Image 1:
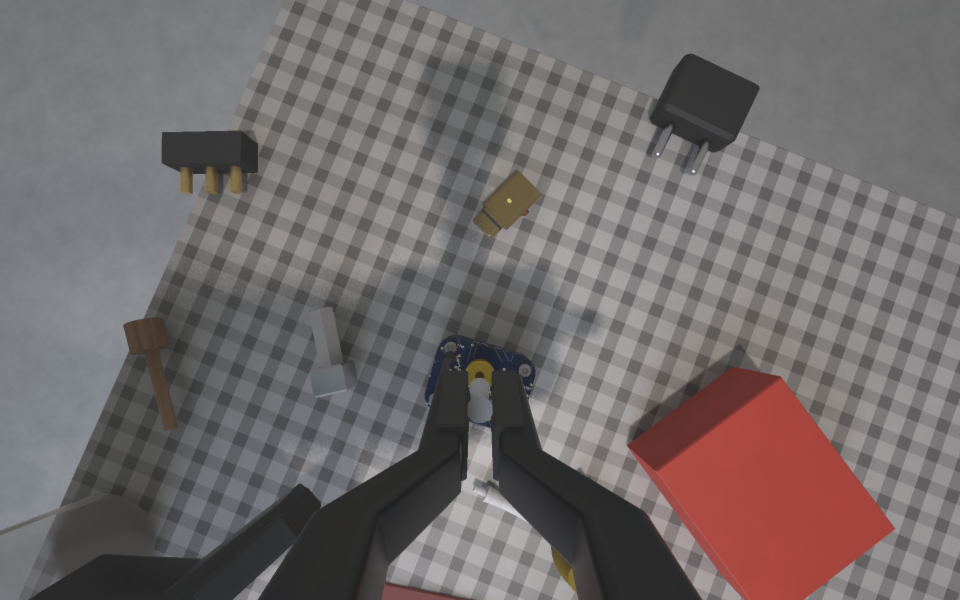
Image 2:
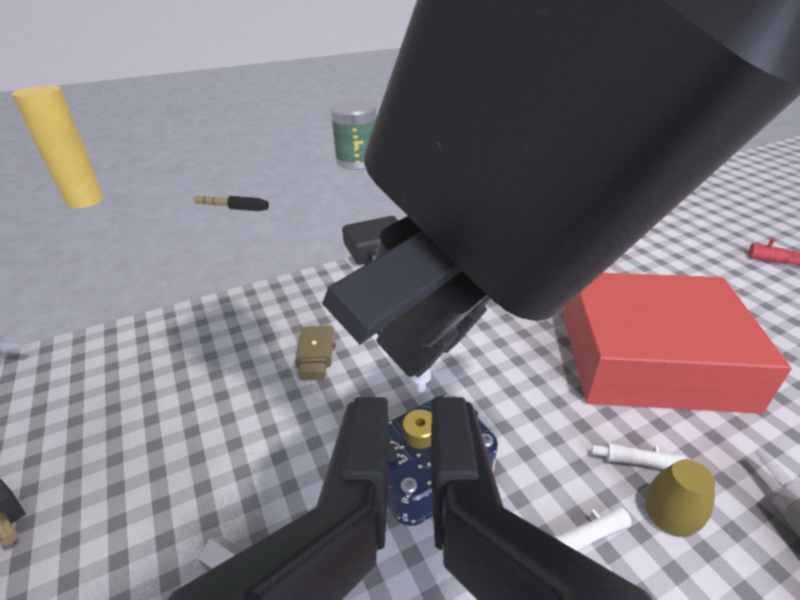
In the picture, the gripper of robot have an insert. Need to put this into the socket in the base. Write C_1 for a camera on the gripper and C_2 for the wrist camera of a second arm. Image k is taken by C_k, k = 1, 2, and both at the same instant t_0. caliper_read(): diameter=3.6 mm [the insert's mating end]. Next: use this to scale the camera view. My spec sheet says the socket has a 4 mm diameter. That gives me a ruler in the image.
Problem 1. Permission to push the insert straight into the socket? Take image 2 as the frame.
Yes. It's lined up and straight, so guide it straight in.

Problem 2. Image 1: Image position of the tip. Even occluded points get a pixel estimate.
[479, 385]

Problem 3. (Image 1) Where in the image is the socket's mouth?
[479, 376]

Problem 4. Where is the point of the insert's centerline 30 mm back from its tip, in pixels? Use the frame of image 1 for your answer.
[479, 405]

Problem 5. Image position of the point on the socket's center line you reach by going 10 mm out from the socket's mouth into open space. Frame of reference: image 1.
[479, 380]

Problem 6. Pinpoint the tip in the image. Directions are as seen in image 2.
[420, 388]

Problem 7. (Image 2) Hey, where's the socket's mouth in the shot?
[420, 422]

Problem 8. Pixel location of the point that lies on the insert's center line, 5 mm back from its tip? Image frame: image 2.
[420, 378]

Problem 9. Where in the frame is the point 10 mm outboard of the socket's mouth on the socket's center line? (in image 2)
[420, 404]

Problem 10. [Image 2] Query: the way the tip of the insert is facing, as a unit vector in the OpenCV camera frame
[0.01, 0.80, 0.60]

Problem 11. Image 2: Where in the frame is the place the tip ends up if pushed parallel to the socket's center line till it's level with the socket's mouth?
[420, 422]

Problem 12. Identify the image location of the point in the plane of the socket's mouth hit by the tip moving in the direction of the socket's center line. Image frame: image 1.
[479, 376]
